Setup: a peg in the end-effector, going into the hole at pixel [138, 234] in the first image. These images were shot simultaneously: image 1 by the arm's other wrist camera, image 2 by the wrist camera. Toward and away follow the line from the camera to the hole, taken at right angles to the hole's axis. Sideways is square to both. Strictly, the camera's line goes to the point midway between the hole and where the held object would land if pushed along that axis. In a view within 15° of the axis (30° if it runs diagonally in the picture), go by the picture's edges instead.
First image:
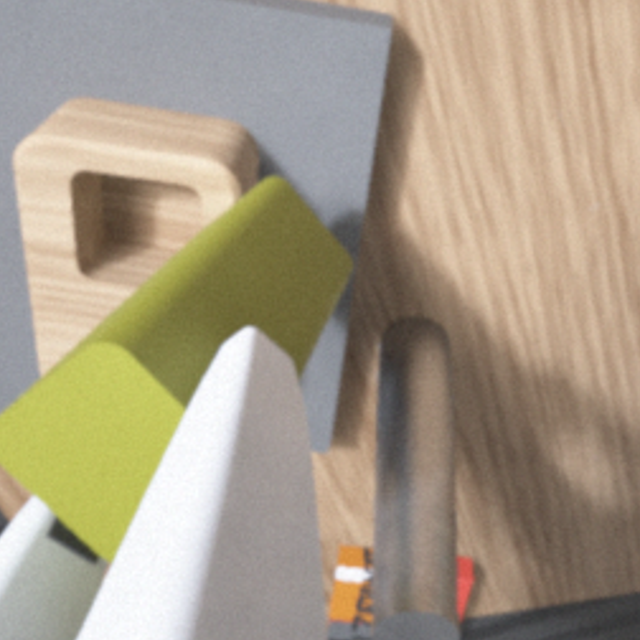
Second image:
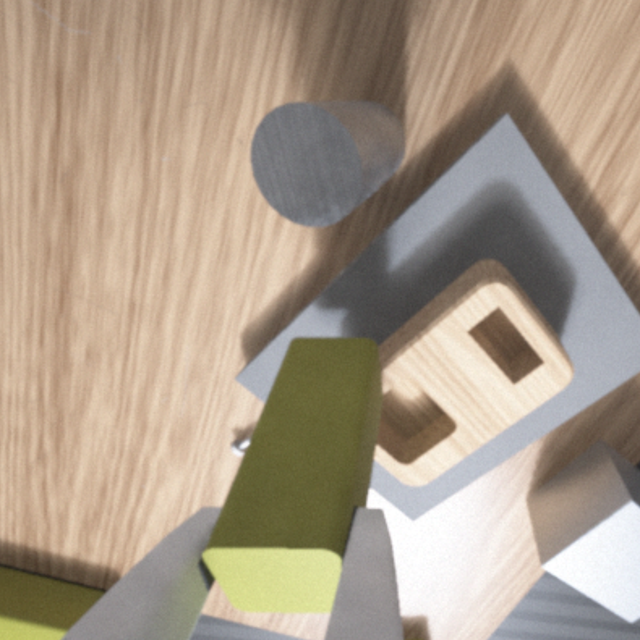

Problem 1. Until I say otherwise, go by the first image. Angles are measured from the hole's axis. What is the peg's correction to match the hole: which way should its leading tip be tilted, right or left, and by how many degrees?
Left, 10 degrees

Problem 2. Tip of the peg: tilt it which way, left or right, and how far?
10° to the left

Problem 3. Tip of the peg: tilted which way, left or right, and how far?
10° to the right

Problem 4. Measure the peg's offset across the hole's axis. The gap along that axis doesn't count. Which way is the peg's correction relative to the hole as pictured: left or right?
Left

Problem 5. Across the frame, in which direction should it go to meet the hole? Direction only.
left

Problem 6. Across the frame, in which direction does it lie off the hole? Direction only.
right

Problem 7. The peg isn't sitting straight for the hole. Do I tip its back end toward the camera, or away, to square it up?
Away

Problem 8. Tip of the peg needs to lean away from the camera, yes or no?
No

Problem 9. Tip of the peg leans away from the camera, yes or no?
Yes
